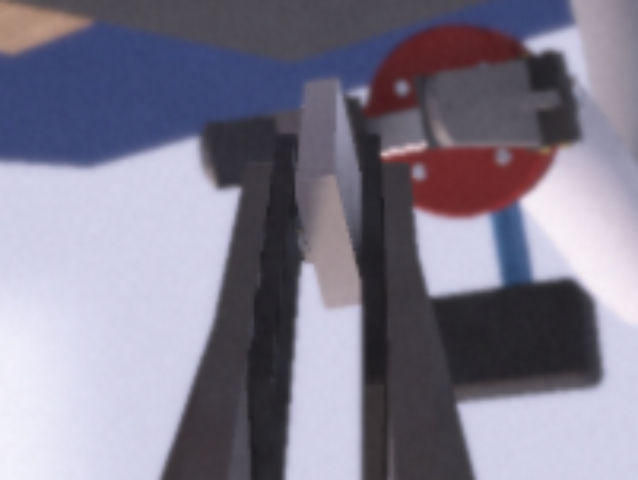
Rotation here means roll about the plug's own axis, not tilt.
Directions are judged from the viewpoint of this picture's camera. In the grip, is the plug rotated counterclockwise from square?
yes
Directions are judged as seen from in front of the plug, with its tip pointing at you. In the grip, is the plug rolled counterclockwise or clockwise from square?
clockwise
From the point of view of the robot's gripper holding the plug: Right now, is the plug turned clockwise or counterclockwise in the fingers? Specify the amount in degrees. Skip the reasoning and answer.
counterclockwise, 11 deg
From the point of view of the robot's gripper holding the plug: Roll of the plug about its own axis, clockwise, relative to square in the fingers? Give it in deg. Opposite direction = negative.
-11
